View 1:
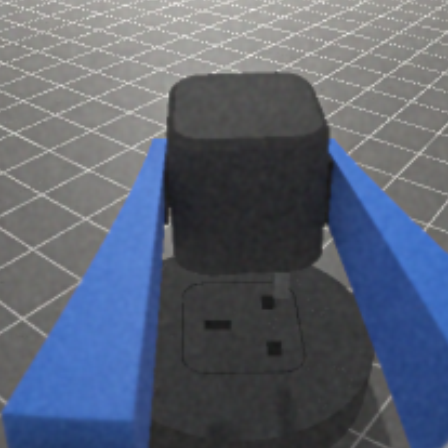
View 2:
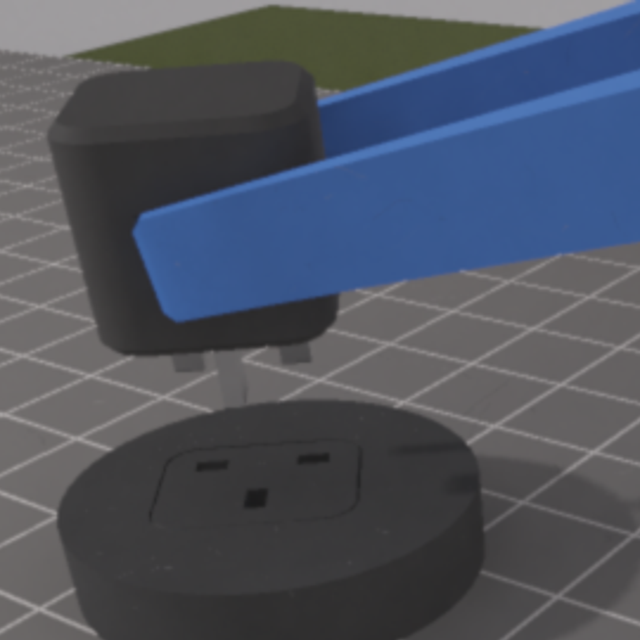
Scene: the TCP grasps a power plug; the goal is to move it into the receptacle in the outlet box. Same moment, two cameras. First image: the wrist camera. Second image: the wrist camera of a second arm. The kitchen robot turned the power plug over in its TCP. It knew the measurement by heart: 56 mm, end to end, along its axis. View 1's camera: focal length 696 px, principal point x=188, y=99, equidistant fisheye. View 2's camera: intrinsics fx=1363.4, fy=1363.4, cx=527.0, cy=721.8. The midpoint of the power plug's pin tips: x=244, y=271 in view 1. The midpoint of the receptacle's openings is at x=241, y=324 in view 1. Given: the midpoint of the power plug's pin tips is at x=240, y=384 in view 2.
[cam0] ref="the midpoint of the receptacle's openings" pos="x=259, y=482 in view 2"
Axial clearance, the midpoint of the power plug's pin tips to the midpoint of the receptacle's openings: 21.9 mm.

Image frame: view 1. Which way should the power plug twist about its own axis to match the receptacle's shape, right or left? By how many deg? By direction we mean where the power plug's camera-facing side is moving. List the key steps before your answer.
Across its tip, its midline runs from x=206, y=272 to x=283, y=269
Matched to the receptacle, that would run from x=206, y=272 to x=283, y=269
So it's rolled about 0°
Final answer: 0°
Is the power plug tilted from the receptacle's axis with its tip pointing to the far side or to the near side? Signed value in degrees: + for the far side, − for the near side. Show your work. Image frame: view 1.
If it were straight, the power plug would be seen about 52° from end-on
It's seen about 52° from end-on
Its top leans 52 - 52 = 0°
Final answer: 0
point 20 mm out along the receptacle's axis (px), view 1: x=244, y=276
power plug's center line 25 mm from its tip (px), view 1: x=245, y=201
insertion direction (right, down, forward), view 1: [0.00, 0.91, 0.41]
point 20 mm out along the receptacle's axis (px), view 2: x=243, y=392
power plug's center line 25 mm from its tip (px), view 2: x=216, y=262
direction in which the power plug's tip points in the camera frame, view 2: [0.05, 0.77, 0.63]
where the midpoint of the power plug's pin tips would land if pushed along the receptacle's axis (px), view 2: x=258, y=482
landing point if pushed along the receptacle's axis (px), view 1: x=241, y=324
